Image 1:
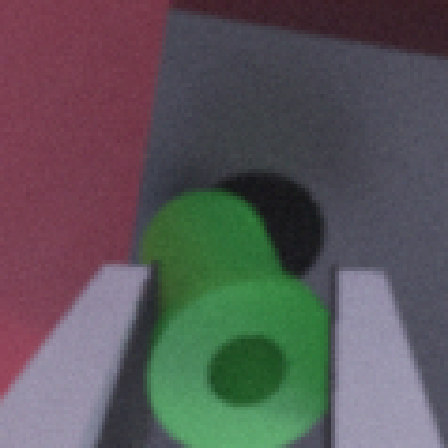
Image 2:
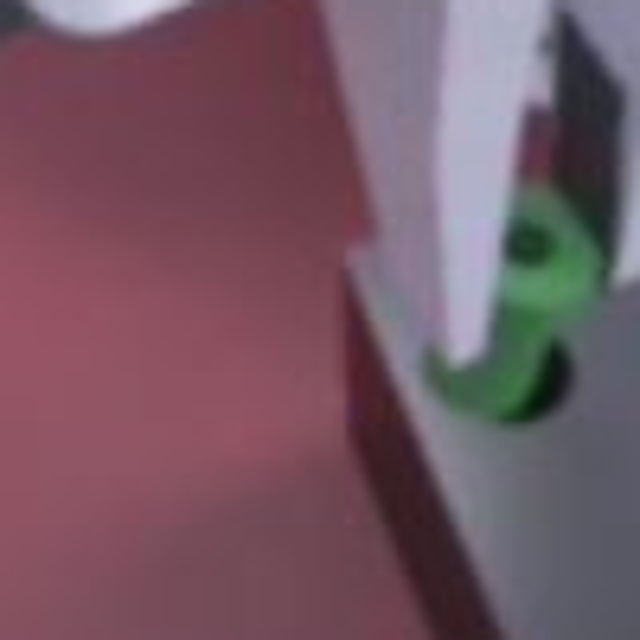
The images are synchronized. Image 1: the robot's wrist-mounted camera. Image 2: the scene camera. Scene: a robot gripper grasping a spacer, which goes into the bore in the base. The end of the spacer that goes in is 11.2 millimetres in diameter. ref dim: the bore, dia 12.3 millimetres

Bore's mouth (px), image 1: [259, 231]
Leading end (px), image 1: [203, 248]
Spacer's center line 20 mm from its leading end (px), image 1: [244, 361]
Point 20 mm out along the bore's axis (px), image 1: [243, 339]
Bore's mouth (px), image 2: [514, 372]
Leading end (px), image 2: [473, 372]
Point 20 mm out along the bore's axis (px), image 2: [519, 271]
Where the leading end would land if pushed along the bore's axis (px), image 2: [473, 392]
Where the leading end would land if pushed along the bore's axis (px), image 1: [207, 229]
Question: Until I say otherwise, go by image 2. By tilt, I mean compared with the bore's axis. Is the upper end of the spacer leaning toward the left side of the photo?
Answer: No
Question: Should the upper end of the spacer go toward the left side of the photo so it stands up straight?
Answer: Yes
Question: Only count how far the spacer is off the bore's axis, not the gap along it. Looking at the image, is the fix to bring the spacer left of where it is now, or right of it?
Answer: The fix is to bring it right.
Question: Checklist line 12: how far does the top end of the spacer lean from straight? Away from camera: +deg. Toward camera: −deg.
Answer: 8°
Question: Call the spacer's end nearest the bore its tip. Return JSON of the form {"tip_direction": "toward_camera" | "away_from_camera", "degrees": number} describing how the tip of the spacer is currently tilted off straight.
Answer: {"tip_direction": "toward_camera", "degrees": 8}
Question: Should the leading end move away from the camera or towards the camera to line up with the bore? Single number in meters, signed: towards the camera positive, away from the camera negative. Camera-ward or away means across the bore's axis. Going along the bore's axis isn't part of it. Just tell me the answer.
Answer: -0.002
